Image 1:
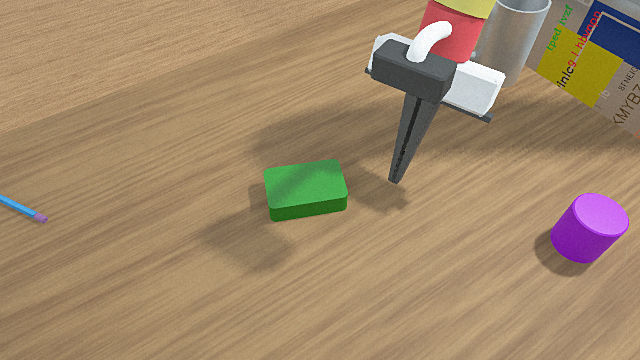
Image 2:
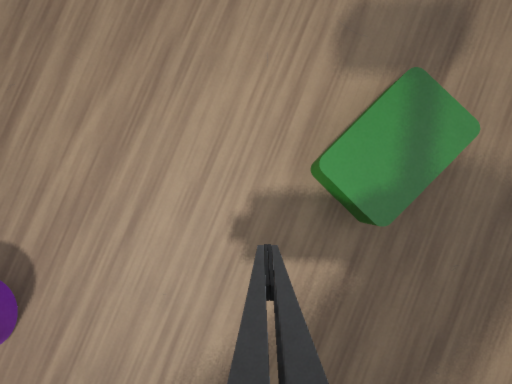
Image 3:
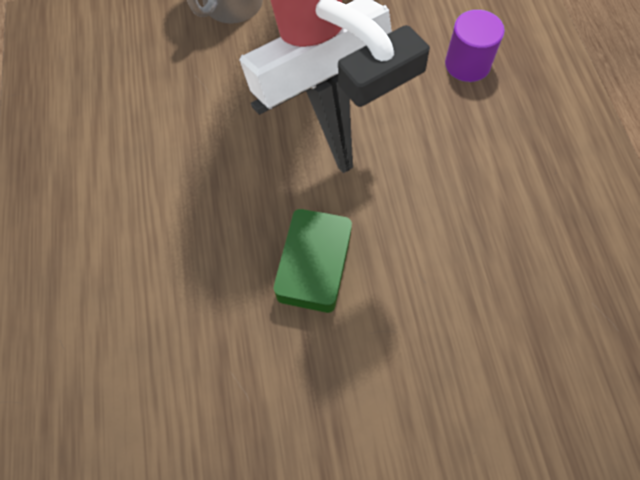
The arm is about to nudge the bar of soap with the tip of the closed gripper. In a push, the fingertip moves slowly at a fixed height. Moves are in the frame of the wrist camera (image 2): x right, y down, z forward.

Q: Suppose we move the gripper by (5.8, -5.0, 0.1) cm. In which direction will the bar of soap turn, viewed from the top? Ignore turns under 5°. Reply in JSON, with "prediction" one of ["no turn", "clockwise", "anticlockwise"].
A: {"prediction": "no turn"}

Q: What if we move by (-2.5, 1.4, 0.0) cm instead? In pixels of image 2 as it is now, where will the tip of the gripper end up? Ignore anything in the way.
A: (226, 274)

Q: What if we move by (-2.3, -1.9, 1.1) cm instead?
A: (230, 218)

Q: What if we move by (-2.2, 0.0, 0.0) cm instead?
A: (230, 250)

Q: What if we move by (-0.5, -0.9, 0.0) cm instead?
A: (259, 235)
